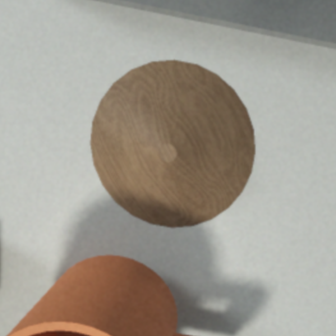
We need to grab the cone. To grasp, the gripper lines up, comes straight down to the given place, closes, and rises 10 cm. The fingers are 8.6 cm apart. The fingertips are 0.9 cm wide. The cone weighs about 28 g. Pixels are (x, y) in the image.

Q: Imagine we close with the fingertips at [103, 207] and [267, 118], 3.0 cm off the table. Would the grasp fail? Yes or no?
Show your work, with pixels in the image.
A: Way in: clear.
Between the pads: nothing. They close 0.6 cm short of it.
Answer: Yes
